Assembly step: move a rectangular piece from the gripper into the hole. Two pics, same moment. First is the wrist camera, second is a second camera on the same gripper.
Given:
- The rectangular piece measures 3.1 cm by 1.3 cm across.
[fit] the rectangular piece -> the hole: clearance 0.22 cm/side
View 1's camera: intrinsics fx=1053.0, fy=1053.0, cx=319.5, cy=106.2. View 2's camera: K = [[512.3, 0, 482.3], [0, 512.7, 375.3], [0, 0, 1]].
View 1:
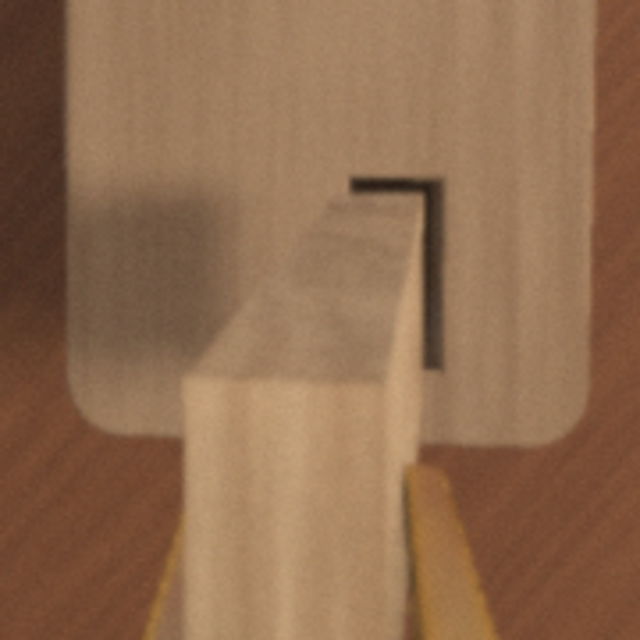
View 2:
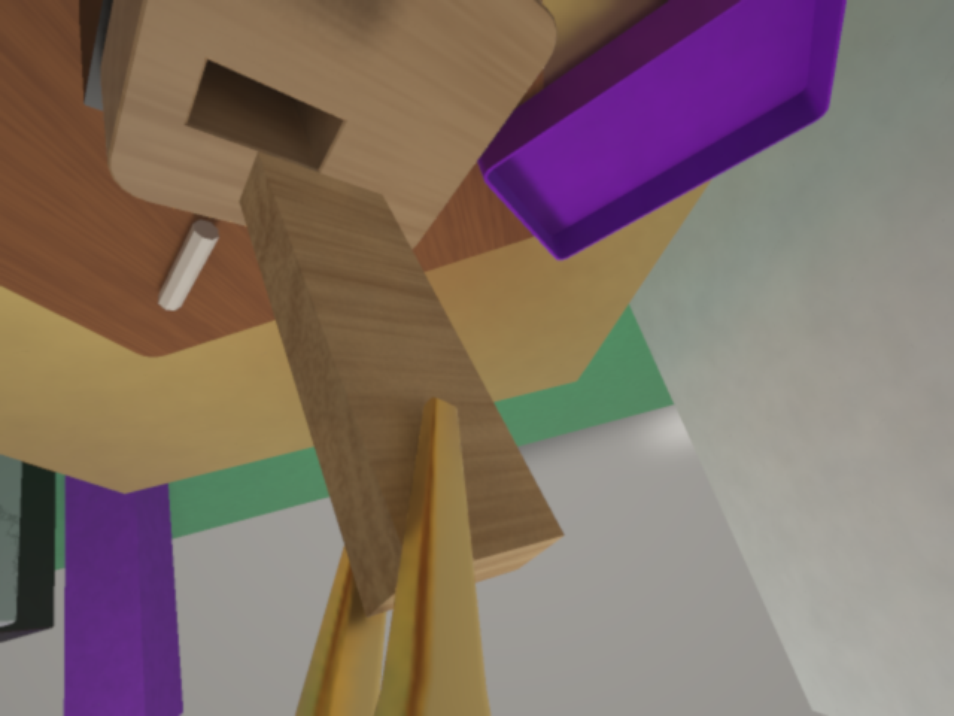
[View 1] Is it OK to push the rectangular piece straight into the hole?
Not yet. Tilt the rectangular piece's tail end 4 degrees to the right, pivoting on its tip. Shift the rectangular piece 3 mm to the right and 3 mm toward the bottom of the picture. Then guide it straight in.
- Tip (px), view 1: (379, 295)
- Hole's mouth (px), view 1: (394, 275)
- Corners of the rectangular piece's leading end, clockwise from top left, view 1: (336, 193), (422, 194), (421, 397), (336, 393)
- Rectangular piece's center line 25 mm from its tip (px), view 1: (366, 338)
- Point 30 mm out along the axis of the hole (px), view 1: (396, 314)
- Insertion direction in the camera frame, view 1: [0.06, -0.04, 1.00]
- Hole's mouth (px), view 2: (270, 122)
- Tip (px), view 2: (315, 197)
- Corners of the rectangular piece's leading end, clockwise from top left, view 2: (257, 151), (382, 194), (360, 234), (238, 201)
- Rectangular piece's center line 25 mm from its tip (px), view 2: (345, 267)
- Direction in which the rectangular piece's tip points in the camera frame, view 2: [-0.42, -0.77, 0.48]
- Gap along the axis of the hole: 32 mm
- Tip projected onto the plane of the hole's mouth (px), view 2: (286, 119)
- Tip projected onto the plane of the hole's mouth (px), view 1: (379, 256)
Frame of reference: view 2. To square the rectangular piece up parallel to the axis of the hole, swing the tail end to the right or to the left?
Left
